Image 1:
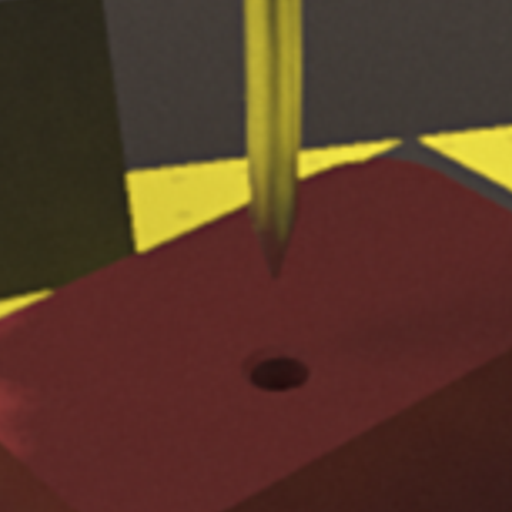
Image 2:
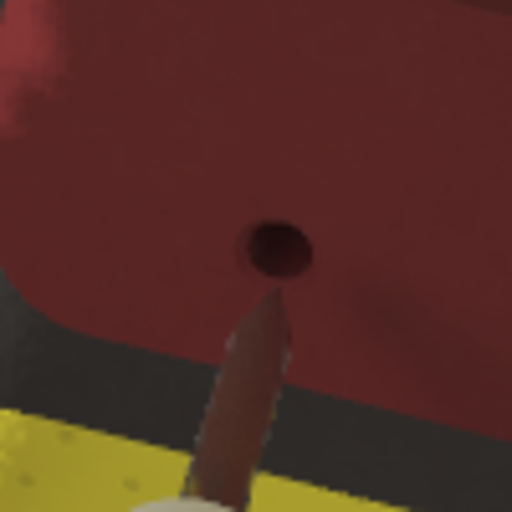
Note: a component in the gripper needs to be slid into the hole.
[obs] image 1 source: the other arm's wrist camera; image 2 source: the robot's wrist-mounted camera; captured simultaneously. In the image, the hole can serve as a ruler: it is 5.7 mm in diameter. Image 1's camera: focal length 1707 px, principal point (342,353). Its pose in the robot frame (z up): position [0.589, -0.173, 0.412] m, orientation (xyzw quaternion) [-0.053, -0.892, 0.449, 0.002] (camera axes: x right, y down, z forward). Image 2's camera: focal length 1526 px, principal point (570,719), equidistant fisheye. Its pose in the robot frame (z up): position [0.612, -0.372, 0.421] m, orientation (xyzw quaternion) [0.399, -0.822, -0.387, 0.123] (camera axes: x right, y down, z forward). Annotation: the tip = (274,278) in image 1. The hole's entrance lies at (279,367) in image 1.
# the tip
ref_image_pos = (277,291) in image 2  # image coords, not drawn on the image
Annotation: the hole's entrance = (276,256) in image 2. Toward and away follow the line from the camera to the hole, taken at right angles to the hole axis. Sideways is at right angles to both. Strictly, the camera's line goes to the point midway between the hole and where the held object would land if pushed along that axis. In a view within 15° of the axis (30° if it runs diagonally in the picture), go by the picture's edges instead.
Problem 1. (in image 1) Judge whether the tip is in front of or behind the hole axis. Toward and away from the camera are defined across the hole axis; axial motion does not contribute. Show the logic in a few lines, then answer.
Image 1: tip at (274,278), hole at (279,367)
Image 2: tip at (277,291), hole at (276,256)
Let g be the gap along the axis, d the offset away from image 1's camera, and s the offset to the right in image 1
s ≈ 0.3 mm
In image 1 it looks 8.4 mm out along the axis: 0.8 g + 0.6 d = 8.4
In image 2 it looks 2.4 mm out along the axis: 0.56 g - 0.77 d + 0.29 s = 2.4
Solving: g = 8.3 mm, d = 3.0 mm
Answer: behind
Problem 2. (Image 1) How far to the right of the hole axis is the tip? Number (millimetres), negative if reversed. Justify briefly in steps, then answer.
Tip at (274,278), hole at (279,367)
Gap along the axis ≈ 8.3 mm
Pushed straight in, it lands at (280,348)
Its miss has a component of 2.7 px to the right
Scale that way ≈ 10.4 px/mm
Offset = 2.7 / 10.4 = 0.3 mm
Answer: +0.3
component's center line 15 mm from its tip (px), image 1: (273,132)
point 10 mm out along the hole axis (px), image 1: (272,280)
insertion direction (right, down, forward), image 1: [0.04, 0.80, 0.60]
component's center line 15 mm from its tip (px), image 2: (242,403)
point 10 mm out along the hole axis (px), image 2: (244,320)
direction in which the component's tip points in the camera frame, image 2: [0.01, -0.74, 0.67]
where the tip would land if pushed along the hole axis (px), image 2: (302,239)
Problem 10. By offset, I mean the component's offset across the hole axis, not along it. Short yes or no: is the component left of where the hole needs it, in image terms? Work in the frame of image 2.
No
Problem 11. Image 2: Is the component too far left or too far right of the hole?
right
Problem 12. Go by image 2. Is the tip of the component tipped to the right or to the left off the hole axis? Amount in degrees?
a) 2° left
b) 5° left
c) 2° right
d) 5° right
b
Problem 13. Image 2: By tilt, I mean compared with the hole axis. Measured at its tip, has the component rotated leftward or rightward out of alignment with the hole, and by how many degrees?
Leftward, 5°
